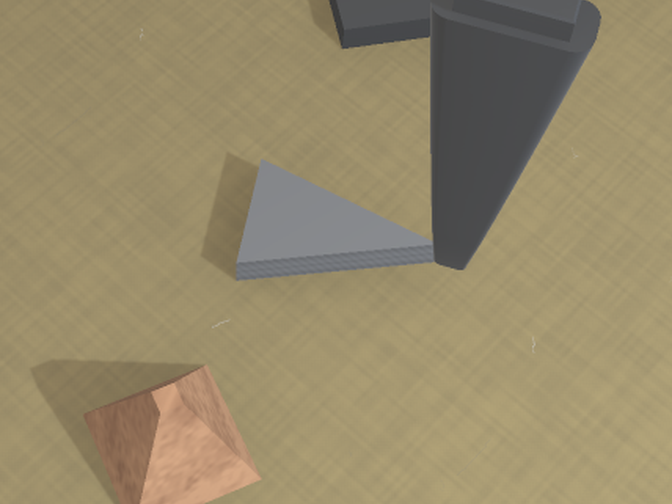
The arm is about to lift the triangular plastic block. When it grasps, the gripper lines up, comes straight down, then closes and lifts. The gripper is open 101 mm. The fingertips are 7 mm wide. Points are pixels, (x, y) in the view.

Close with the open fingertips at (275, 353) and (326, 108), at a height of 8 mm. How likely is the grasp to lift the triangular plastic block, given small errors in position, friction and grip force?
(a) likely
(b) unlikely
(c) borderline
a
